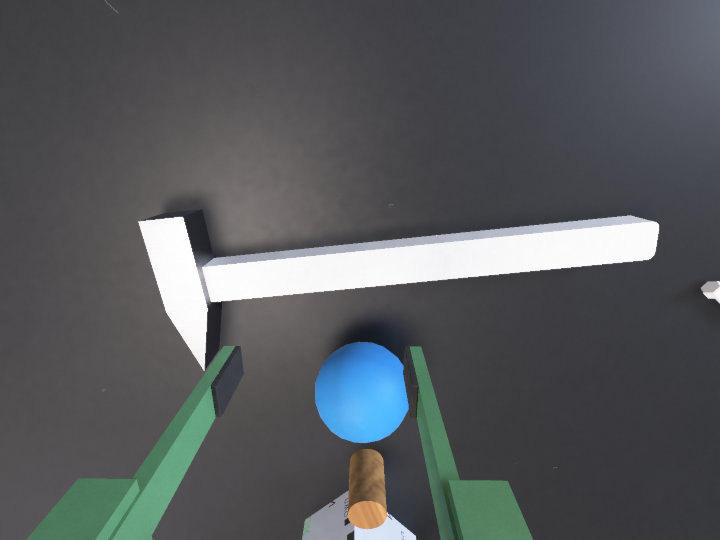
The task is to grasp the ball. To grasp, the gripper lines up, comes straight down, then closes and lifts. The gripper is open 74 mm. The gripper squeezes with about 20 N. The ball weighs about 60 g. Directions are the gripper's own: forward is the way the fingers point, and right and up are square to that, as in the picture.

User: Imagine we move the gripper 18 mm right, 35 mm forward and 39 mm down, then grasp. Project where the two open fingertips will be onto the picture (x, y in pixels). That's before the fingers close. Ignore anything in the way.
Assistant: (298, 384) and (424, 384)

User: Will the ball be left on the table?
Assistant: No.

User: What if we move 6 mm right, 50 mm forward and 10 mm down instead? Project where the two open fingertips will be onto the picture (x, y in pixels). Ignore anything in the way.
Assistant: (281, 327) and (404, 327)
